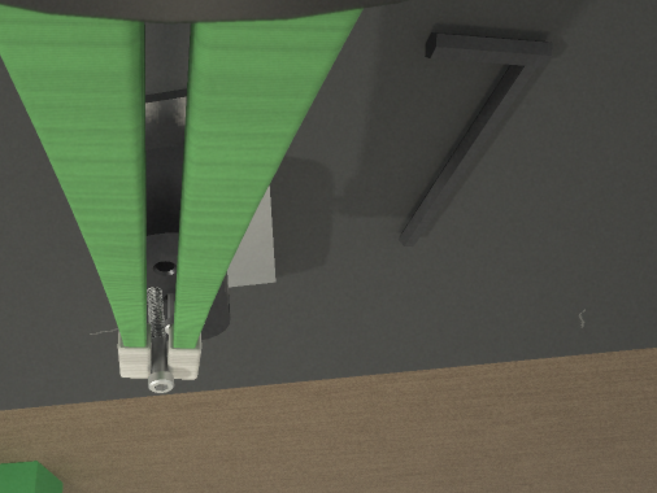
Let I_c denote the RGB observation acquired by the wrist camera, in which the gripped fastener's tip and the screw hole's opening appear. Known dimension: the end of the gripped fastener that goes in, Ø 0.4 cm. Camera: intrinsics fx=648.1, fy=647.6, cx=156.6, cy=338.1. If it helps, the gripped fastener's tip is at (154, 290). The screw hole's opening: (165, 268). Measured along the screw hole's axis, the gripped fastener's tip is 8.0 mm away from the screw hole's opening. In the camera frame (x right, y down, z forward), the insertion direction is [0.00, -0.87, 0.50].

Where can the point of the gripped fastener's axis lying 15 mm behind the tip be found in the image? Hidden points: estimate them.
(157, 338)
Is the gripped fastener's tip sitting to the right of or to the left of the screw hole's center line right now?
left
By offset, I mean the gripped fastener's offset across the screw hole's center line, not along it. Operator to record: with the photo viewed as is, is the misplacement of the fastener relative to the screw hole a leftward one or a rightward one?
Leftward
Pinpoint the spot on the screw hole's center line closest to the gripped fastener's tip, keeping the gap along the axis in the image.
(165, 293)
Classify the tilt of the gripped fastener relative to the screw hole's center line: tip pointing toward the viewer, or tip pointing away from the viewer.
away
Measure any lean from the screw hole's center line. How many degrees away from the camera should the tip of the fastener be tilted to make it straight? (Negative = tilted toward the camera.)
-4°
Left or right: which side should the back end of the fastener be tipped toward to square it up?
Left
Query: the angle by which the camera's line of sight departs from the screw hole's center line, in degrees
54 degrees
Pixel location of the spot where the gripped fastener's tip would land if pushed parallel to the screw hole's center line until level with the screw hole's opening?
(154, 266)
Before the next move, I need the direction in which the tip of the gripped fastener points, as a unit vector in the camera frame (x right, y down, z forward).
[-0.06, -0.83, 0.55]
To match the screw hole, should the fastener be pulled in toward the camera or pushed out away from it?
Pushed out
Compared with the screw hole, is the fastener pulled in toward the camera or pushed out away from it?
Pulled in
